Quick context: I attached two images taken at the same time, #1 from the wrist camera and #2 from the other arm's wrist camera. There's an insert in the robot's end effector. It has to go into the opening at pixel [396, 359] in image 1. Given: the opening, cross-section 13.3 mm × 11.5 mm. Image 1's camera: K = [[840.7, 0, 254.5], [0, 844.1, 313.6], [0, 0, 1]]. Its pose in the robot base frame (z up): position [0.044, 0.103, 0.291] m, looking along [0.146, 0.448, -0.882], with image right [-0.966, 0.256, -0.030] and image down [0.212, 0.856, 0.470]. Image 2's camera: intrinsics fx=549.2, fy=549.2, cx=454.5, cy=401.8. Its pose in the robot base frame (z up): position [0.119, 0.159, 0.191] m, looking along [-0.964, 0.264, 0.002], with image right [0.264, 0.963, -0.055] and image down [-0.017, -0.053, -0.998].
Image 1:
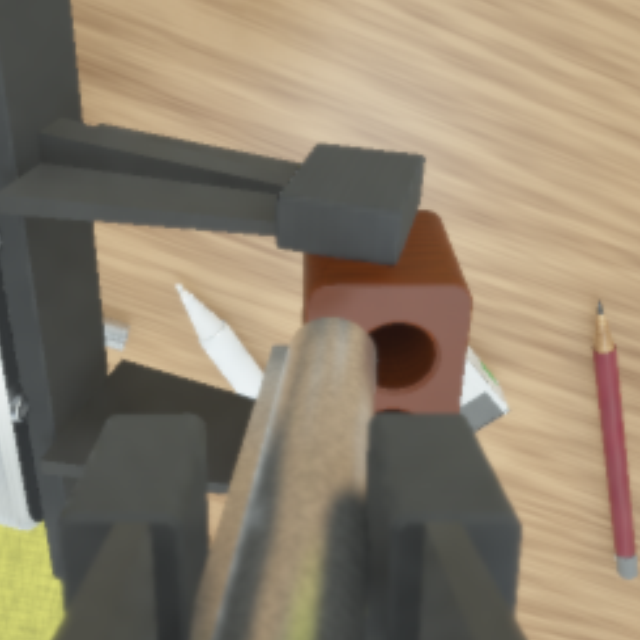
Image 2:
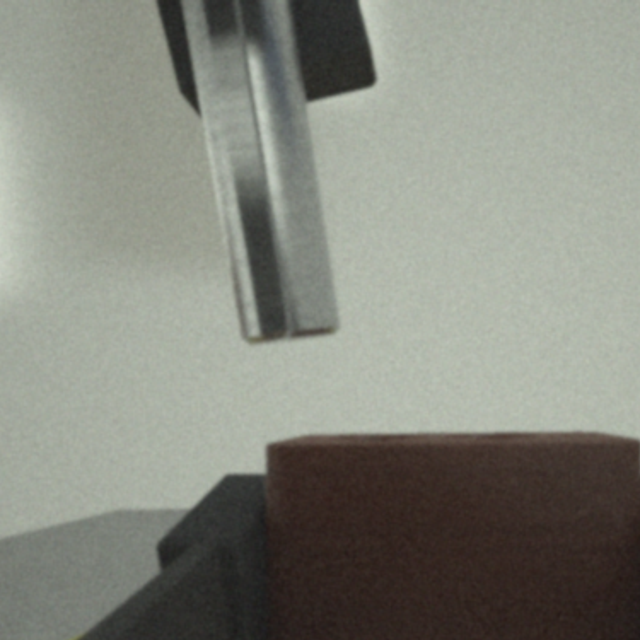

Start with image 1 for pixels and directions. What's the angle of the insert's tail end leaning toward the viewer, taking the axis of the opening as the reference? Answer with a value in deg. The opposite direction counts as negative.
+8
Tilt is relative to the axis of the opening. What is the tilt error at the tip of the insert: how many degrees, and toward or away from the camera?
8° away from the camera
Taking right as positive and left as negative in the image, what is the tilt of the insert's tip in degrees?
6°
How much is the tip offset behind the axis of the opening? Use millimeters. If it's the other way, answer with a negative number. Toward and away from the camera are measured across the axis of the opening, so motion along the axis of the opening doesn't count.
-10.3
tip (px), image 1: [332, 355]
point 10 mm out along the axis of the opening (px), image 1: [405, 401]
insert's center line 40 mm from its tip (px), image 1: [299, 568]
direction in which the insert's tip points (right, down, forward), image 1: [0.15, -0.40, 0.91]
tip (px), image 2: [293, 339]
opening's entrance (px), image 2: [378, 437]
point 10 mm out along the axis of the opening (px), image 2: [377, 363]
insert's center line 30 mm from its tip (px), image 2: [248, 68]
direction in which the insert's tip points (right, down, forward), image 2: [0.13, 0.98, 0.12]
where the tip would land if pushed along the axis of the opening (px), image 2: [294, 442]
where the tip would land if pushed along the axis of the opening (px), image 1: [327, 307]
